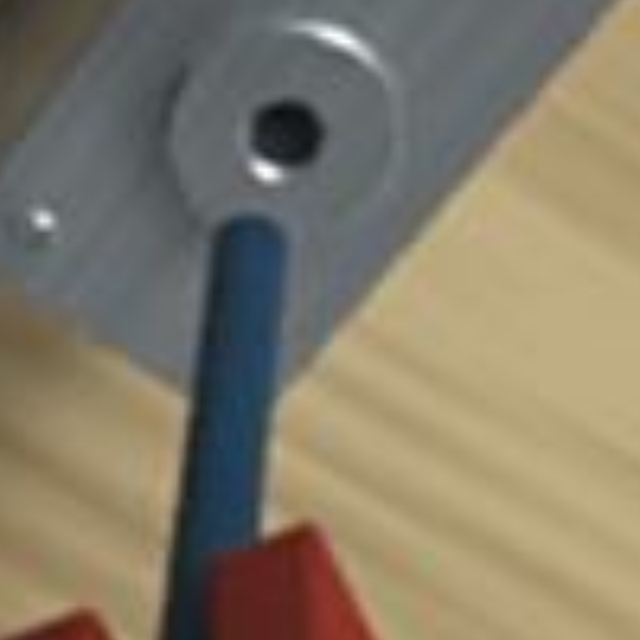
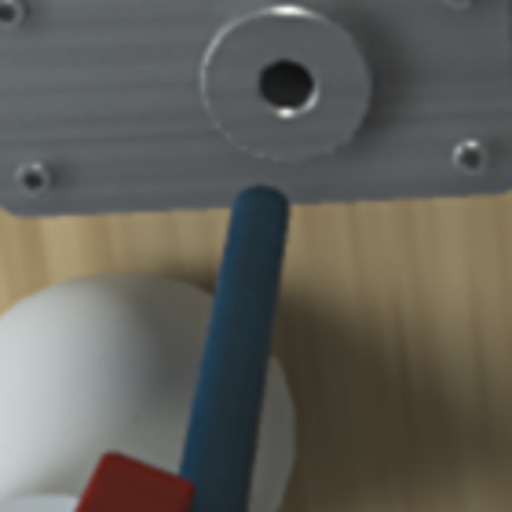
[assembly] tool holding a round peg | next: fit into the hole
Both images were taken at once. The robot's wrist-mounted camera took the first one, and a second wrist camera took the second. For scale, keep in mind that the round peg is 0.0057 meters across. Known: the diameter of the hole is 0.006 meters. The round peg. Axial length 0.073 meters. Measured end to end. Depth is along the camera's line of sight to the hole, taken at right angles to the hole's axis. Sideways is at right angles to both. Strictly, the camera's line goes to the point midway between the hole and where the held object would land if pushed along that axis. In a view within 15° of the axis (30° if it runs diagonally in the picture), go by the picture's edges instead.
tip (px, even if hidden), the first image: (250, 243)
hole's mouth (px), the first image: (284, 138)
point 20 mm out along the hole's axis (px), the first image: (293, 260)
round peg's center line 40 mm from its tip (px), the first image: (210, 578)
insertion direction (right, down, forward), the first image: [0.01, -0.62, 0.79]
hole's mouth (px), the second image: (286, 87)
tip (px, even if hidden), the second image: (261, 207)
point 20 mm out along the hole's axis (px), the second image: (248, 180)
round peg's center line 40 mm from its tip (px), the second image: (213, 488)
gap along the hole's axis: 20 mm
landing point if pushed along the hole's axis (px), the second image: (297, 113)
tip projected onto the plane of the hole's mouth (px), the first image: (244, 124)
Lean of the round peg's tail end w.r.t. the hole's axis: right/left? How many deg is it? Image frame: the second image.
right, 6°
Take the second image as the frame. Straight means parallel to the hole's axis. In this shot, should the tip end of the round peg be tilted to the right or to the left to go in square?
It should be tilted to the right.
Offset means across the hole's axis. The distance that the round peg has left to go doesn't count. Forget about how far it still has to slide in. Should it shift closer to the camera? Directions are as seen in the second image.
Yes
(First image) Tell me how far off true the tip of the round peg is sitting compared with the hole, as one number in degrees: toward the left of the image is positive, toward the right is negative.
-5°
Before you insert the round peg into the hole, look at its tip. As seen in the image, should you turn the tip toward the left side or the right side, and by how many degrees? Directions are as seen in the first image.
The left side, 5 degrees
